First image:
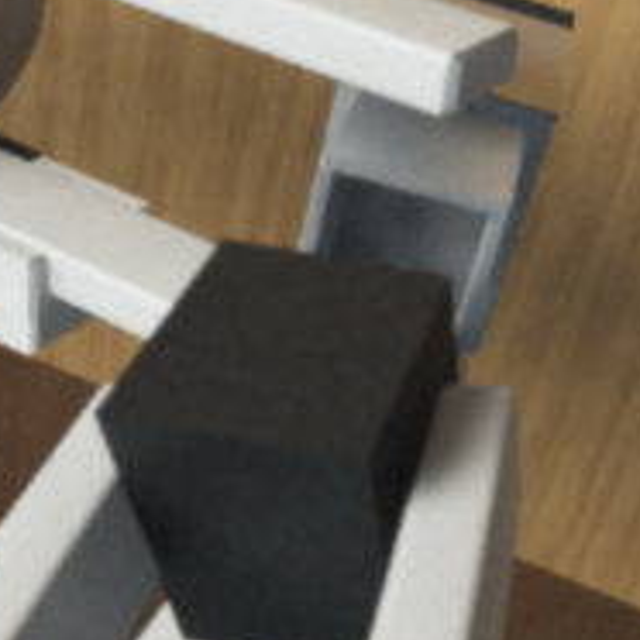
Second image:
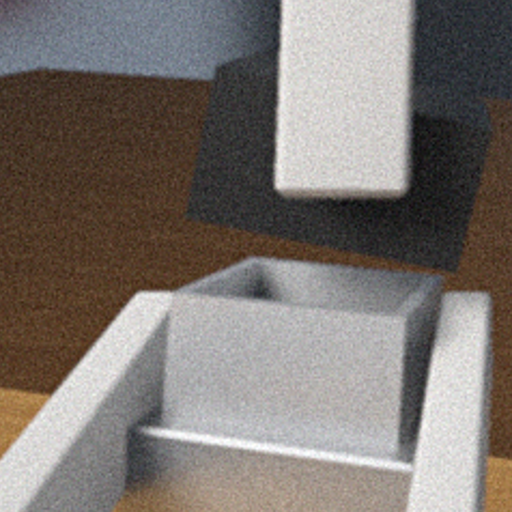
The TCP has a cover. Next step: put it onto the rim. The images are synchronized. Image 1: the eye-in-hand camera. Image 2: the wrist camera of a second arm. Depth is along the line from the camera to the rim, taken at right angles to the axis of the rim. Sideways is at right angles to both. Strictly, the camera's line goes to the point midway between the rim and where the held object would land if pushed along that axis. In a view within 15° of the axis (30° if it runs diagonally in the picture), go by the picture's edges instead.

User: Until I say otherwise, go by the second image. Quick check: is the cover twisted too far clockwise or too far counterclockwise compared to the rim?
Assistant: counterclockwise
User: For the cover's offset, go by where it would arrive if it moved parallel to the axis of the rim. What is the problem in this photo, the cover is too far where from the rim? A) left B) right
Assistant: B
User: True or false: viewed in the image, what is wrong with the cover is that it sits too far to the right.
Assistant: True
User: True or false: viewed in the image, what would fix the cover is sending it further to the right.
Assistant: False
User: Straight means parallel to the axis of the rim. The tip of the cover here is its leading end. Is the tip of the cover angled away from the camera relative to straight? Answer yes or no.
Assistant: yes
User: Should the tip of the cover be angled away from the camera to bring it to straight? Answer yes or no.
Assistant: no
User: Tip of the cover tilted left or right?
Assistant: Left
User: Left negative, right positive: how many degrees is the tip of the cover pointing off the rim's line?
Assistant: -9°
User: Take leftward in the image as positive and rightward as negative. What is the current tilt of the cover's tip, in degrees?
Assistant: 9°
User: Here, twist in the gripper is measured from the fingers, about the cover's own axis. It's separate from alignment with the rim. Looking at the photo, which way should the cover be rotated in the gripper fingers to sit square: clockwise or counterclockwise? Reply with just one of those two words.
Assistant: counterclockwise
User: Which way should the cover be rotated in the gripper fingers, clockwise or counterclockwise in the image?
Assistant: Counterclockwise
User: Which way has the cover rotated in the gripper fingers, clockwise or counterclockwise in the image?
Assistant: Clockwise
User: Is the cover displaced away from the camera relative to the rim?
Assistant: No
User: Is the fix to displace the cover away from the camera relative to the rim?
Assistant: Yes
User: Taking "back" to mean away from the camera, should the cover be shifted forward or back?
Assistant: back
